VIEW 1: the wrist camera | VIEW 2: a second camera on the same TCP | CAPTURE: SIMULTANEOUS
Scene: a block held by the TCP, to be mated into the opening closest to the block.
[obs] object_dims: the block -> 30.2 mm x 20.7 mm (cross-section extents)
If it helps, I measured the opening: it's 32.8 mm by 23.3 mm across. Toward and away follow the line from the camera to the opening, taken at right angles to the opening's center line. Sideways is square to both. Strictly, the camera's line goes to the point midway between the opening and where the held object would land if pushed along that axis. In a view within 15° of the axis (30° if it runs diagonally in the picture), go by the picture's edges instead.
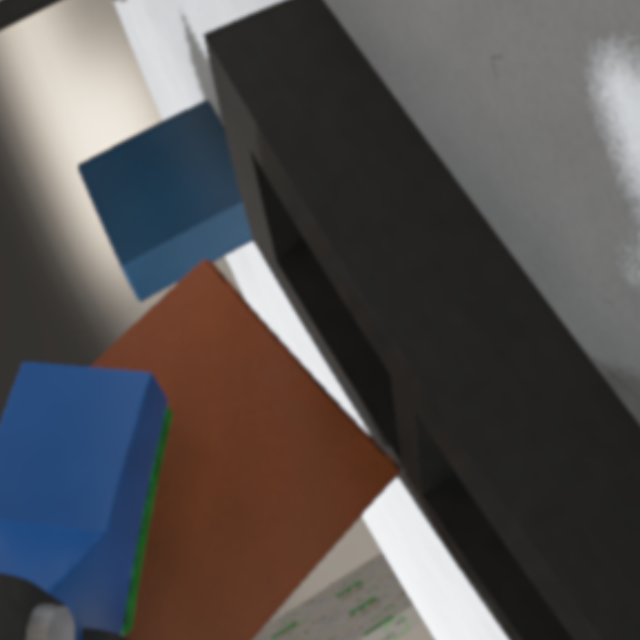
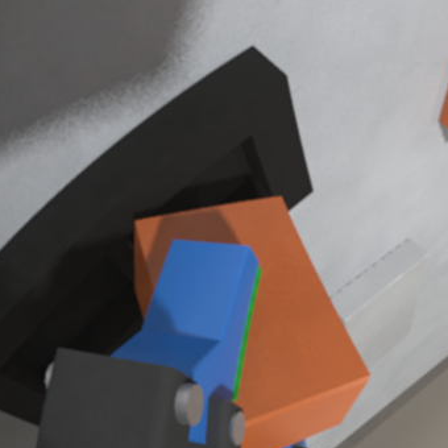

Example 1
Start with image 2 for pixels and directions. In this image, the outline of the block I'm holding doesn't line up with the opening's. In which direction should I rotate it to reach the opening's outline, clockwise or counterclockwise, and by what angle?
Counterclockwise, 26°.
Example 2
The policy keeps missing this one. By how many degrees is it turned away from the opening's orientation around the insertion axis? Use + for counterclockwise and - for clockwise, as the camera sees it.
-26°
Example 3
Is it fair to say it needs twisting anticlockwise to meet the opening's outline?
Yes
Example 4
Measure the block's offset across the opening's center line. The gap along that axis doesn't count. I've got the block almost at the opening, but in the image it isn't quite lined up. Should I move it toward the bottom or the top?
top
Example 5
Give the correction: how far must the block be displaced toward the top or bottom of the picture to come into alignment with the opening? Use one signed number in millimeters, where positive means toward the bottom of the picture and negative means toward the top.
-3 mm
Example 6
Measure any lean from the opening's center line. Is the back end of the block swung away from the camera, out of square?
No
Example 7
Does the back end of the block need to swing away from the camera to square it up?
Yes
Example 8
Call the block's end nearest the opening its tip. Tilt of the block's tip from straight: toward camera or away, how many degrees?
Away, 2°
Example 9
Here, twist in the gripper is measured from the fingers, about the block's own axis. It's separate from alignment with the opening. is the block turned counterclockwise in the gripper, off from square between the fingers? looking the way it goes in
no
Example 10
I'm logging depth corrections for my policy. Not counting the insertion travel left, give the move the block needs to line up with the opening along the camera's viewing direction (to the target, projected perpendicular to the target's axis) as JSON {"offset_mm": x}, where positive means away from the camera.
{"offset_mm": 3}
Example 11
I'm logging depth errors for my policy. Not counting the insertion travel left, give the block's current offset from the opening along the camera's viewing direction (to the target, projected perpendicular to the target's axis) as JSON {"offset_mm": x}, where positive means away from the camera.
{"offset_mm": -3}
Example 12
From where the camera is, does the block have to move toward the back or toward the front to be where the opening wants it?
back
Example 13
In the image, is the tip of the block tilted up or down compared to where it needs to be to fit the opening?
up
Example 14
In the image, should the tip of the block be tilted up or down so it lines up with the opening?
down
